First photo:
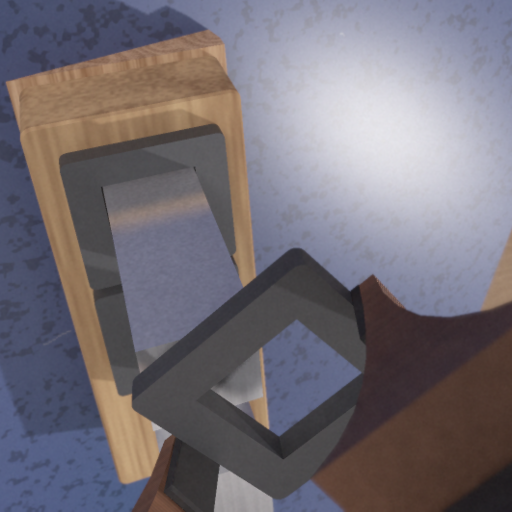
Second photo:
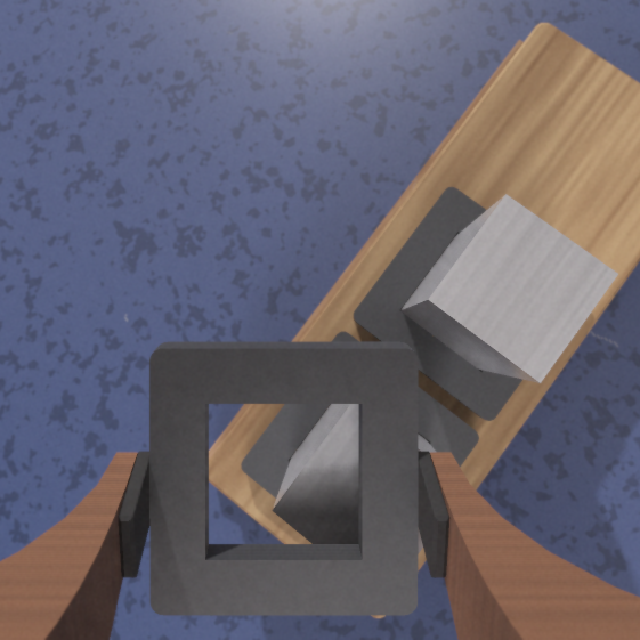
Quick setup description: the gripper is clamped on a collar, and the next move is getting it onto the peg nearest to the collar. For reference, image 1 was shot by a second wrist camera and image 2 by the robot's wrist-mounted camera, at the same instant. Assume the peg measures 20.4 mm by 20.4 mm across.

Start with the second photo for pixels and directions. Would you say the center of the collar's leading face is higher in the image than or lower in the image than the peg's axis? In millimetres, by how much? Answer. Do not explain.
Higher, 5.1 mm

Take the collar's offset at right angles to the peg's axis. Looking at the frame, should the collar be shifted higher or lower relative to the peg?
Lower

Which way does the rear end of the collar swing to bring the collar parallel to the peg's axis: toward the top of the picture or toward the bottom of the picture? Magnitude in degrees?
Up, 10°

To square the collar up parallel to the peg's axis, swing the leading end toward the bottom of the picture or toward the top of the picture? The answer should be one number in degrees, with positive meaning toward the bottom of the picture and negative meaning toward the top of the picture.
10

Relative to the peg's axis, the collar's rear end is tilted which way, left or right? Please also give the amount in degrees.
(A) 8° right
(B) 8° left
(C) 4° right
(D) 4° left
C

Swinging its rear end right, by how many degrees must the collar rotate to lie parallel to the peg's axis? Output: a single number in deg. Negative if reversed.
-4
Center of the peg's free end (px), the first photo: (203, 376)
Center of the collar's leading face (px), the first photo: (284, 371)
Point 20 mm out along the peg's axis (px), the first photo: (234, 478)
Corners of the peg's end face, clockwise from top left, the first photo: (135, 352), (256, 318), (263, 396), (153, 431)
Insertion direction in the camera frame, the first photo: [-0.32, -0.49, 0.81]
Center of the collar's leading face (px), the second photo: (283, 469)
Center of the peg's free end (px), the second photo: (368, 498)
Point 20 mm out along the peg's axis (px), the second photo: (375, 531)
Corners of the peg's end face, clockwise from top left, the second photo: (354, 398), (466, 486), (383, 602), (271, 510)
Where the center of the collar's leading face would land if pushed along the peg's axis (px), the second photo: (286, 462)
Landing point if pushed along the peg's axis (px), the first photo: (272, 342)

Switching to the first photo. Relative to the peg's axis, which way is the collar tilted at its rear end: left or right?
Left

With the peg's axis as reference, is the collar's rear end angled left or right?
Left

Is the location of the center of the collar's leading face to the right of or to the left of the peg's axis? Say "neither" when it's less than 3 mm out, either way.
Right
